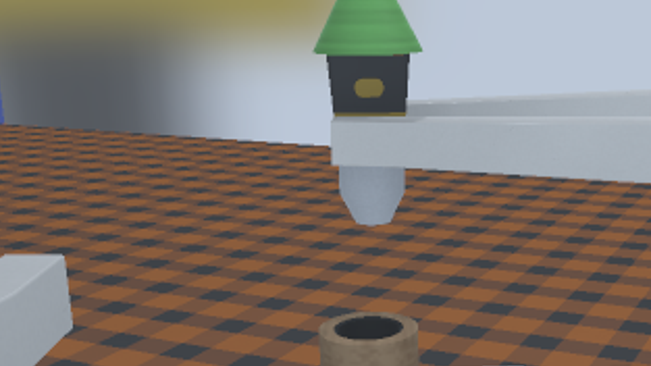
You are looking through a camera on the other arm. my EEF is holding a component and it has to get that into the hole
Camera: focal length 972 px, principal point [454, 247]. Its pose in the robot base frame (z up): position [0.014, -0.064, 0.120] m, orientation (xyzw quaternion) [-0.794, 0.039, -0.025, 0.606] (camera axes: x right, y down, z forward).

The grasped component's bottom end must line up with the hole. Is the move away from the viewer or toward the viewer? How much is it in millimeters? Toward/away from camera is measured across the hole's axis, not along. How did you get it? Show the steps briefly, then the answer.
Tip at [373, 221], hole at [368, 327]
Gap along the axis ≈ 29.9 mm
Pushed straight in, it lands at [376, 327]
Its miss has a component of 0.3 px toward the viewer
Scale that way ≈ 1.26 px/mm
Offset = 0.3 / 1.26 = 0.2 mm
=> Away, 0.2 mm
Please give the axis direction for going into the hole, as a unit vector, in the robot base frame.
[0.00, 0.00, -1.00]
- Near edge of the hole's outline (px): [368, 339]
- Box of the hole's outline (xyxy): [336, 317, 400, 339]
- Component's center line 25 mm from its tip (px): [370, 126]
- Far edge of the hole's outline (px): [368, 317]
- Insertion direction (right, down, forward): [0.01, 0.96, 0.26]
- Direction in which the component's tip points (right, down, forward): [0.01, 0.96, 0.26]
